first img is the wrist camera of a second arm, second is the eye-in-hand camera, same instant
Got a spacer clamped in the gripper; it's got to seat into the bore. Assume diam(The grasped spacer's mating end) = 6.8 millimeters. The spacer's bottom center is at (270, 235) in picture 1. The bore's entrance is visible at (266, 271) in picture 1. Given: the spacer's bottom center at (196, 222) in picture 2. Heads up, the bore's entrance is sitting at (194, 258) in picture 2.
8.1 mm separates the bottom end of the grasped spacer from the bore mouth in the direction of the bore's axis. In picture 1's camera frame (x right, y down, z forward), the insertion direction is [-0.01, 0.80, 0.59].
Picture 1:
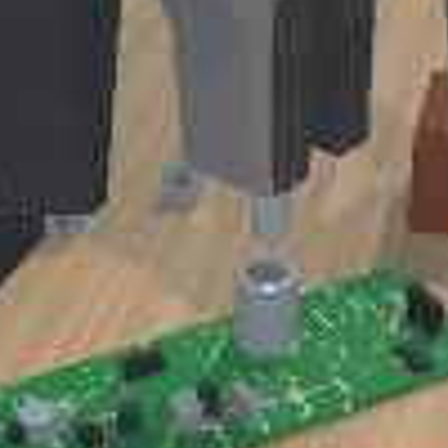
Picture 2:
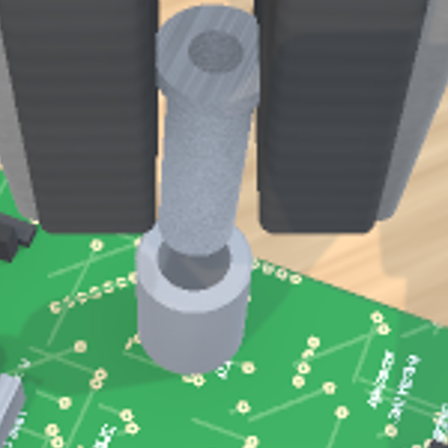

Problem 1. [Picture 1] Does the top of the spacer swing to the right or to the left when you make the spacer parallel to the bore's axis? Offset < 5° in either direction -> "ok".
ok

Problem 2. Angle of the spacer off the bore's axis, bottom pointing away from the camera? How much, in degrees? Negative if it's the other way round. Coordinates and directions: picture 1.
-2

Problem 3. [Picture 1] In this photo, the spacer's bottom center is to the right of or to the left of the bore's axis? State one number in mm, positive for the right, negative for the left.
0.6

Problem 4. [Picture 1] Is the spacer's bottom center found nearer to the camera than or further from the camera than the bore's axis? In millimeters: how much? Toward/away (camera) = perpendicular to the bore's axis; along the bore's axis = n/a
nearer, 0.5 mm
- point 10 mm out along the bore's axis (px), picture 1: (266, 224)
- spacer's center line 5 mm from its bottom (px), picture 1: (271, 210)
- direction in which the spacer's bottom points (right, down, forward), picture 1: [-0.03, 0.82, 0.57]
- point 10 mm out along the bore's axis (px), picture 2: (196, 203)
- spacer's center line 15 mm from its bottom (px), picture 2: (207, 127)
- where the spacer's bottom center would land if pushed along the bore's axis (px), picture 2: (194, 265)
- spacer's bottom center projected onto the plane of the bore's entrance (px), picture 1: (270, 273)

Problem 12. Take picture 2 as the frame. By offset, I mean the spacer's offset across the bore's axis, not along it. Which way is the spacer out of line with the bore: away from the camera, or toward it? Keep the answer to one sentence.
It is out of line toward the camera.

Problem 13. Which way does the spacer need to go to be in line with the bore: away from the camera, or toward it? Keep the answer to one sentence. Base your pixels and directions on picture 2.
It needs to go away from the camera.
